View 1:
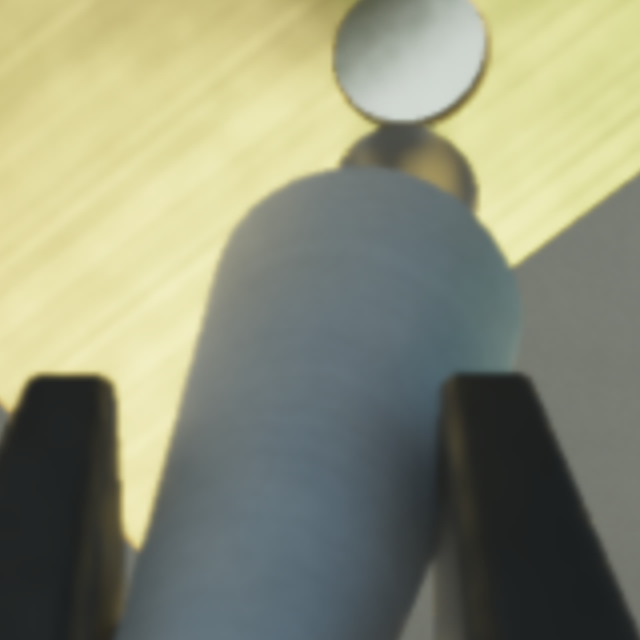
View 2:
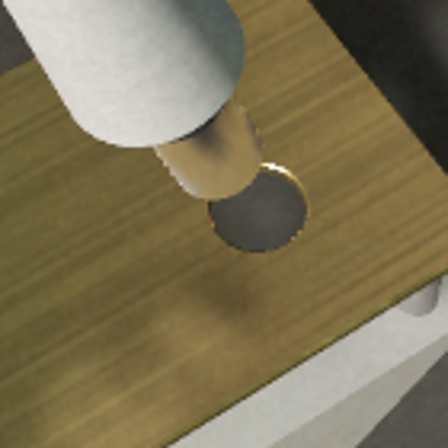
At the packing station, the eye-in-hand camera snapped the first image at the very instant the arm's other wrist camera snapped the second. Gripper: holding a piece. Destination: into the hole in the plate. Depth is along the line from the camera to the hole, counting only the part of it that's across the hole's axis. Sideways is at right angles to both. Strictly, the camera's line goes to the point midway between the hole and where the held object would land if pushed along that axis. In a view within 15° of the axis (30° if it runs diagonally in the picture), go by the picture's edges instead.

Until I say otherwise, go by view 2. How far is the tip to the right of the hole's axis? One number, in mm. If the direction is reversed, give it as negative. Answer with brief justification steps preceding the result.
Tip at (220, 160), hole at (258, 207)
Gap along the axis ≈ 16.2 mm
Pushed straight in, it lands at (224, 233)
Its miss has a component of 34.9 px to the left
Scale that way ≈ 9.64 px/mm
Offset = 34.9 / 9.64 = 3.6 mm
=> -3.6

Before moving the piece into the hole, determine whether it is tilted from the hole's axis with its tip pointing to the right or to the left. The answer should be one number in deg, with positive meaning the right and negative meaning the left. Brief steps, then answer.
Tip at (220, 160)
20 mm back along its center line: (147, 55)
If it were straight, that would be at (214, 53)
The difference has a component of 66.8 px to the left
At about 11.34 px/mm, that's 66.8 / 11.34 = 5.9 mm
Its back end leans asin(5.9 / 20) = 17° that way, so its tip points to the right
=> 17

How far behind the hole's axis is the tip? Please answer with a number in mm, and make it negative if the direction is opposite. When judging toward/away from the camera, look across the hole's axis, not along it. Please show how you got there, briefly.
View 2: tip at (220, 160), hole at (258, 207)
View 1: tip at (405, 193), hole at (412, 54)
Let g be the gap along the axis, d the offset away from view 2's camera, and s the offset to the right in view 2
s ≈ -3.6 mm
In view 2 it looks 4.7 mm out along the axis: 0.46 g + 0.89 d + 0.02 s = 4.7
In view 1 it looks 7.0 mm out along the axis: 0.36 g - 0.85 d + 0.38 s = 7.0
Solving: g = 16.2 mm, d = -3.0 mm
=> -3.0
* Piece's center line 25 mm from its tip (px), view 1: (348, 362)
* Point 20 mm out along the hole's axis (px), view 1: (473, 160)
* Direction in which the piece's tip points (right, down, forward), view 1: [0.16, -0.46, 0.87]
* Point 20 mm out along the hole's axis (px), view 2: (256, 113)
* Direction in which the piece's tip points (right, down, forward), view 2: [0.17, 0.44, 0.88]
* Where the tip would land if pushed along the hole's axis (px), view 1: (361, 105)
